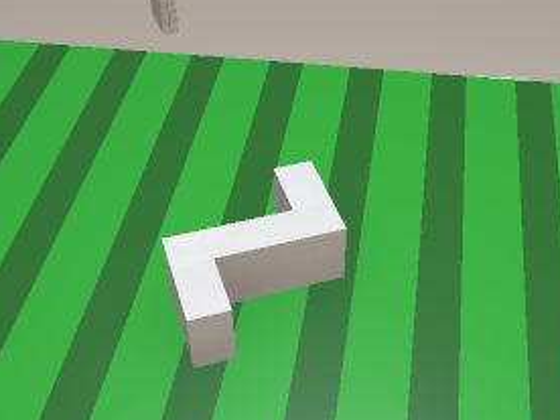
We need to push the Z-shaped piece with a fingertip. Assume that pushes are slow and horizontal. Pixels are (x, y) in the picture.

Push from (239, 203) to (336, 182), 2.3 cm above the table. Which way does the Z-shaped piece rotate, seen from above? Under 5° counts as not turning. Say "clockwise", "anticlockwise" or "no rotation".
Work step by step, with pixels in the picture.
In the picture, it goes mostly right.
The center of mass is at (255, 258). Projected to the push's height, it's at (255, 249).
The push's line passes above the center of mass.
Pushing right, above the center of mass, turns it clockwise.
Answer: clockwise
